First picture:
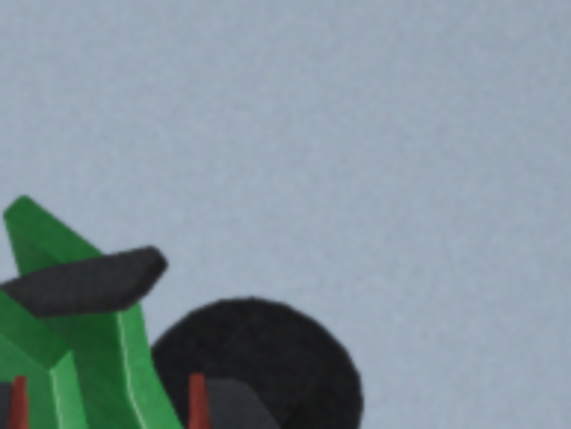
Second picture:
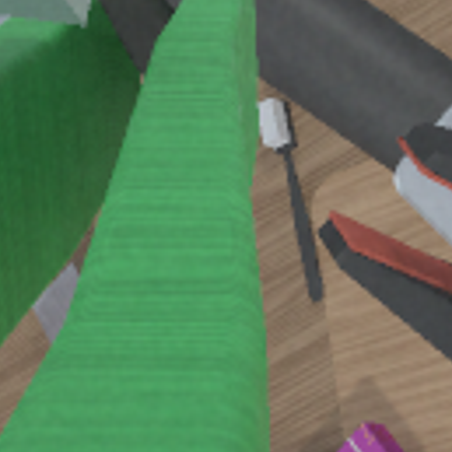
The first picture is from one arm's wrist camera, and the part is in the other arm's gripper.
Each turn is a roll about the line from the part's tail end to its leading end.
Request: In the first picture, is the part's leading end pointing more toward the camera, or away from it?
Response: Toward

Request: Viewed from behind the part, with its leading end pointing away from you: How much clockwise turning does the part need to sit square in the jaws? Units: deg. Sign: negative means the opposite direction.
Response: -7.7
